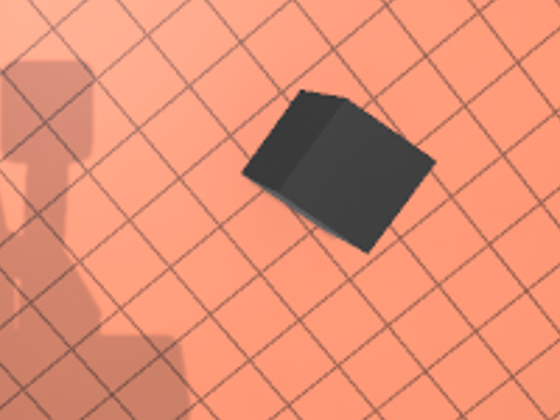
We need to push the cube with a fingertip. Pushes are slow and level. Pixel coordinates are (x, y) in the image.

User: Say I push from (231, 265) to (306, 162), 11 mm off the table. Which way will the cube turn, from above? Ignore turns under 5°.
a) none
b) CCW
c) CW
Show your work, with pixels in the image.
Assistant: In the image, it goes mostly up.
The center of mass is at (332, 167). Projected to the push's height, it's at (322, 164).
The push's line passes left of the center of mass.
Pushing up, left of the center of mass, turns it clockwise.
Answer: c
